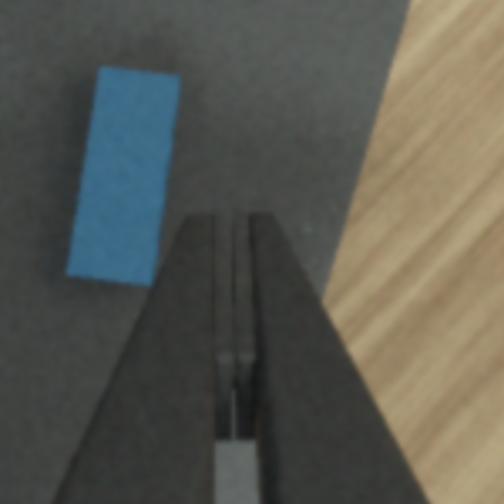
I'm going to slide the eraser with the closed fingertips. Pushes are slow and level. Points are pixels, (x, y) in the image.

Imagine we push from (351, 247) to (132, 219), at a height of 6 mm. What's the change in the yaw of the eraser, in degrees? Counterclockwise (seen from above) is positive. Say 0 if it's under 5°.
-23
